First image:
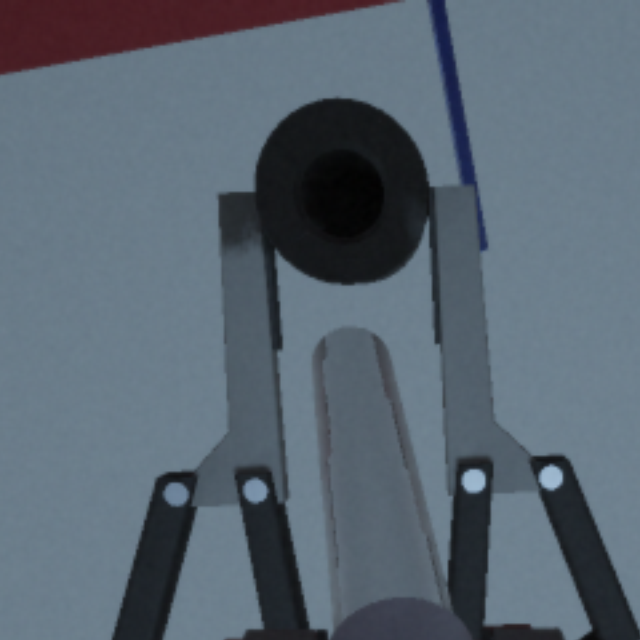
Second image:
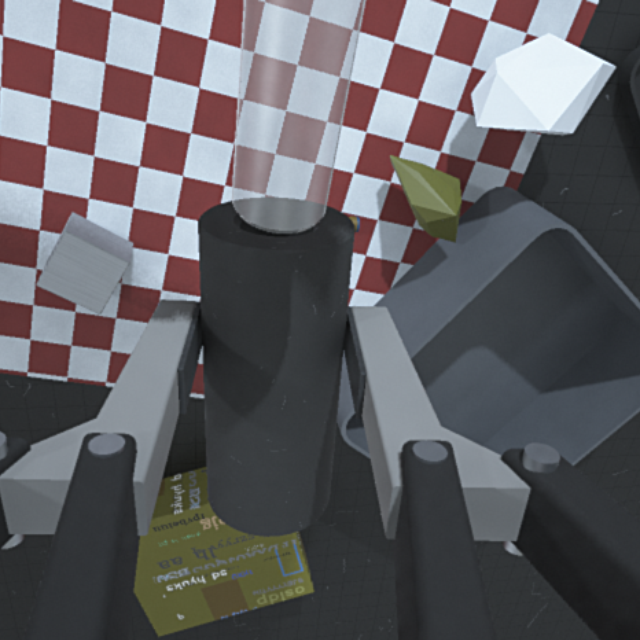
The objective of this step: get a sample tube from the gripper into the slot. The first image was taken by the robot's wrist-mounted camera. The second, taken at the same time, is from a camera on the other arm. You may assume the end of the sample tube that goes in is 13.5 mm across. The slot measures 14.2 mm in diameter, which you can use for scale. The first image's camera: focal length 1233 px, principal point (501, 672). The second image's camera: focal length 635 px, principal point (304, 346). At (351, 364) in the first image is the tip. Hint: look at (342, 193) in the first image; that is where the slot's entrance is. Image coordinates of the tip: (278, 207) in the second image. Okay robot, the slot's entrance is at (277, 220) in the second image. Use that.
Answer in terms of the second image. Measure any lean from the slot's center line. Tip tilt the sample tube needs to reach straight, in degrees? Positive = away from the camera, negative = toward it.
-16°
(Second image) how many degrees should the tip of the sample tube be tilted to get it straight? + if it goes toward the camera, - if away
+16°
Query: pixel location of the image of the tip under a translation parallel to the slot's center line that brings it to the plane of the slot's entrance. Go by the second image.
(276, 282)
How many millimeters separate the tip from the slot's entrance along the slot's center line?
11.8 mm
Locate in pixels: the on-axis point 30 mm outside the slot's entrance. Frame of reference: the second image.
(282, 47)
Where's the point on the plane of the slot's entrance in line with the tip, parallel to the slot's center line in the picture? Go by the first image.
(354, 360)
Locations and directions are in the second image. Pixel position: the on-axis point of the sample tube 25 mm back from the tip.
(301, 25)
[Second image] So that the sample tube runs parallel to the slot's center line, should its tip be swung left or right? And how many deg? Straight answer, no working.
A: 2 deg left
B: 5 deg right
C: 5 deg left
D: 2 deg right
B
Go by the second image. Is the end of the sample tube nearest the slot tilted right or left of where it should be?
left
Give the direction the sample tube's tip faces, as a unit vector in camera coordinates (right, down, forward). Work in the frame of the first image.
[-0.16, -0.55, 0.82]
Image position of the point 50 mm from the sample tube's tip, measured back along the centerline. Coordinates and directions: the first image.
(372, 491)
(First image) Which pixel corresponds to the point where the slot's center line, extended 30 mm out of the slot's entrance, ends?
(331, 179)
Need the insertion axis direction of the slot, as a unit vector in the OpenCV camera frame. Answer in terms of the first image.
[-0.07, -0.30, 0.95]
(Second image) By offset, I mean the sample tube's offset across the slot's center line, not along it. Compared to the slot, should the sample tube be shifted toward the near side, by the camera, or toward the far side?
Toward the far side, 27.6 mm.
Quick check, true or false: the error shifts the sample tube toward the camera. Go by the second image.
True
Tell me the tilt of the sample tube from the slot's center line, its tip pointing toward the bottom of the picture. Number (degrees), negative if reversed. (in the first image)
-16
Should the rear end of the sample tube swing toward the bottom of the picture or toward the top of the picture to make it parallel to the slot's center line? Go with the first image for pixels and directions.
Up
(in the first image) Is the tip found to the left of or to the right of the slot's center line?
Right
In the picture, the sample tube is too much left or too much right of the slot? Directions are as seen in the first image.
Too much right
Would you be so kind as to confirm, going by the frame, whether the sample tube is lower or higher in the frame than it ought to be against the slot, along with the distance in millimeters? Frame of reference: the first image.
Lower, 27.5 mm
